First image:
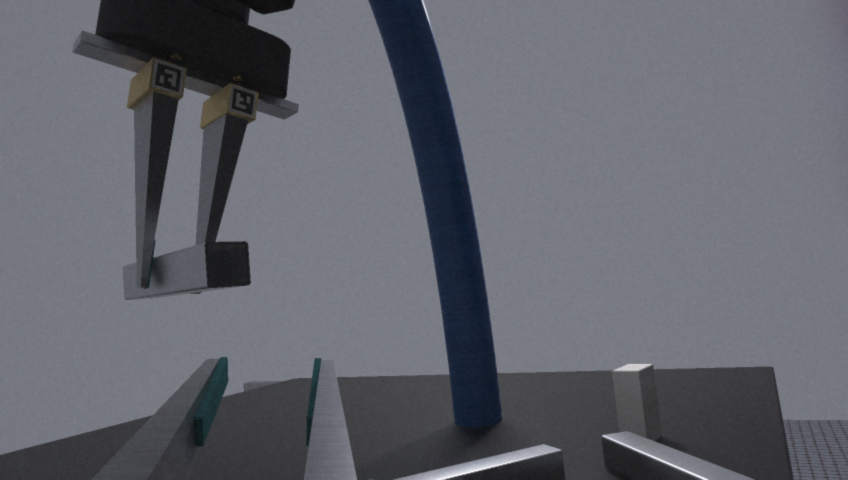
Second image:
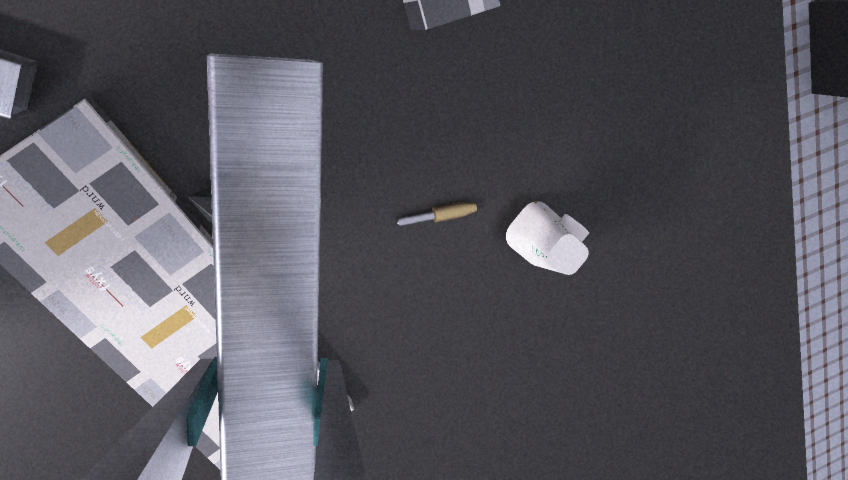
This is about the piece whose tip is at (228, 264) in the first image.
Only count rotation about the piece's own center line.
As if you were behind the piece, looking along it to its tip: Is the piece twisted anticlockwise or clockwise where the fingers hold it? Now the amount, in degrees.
Clockwise, 10 degrees

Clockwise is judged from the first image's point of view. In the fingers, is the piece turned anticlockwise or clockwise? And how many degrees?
Anticlockwise, 10 degrees

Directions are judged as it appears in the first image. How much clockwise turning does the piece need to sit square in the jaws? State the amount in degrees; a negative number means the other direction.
10

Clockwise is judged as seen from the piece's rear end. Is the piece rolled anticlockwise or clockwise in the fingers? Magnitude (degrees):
Clockwise, 10 degrees
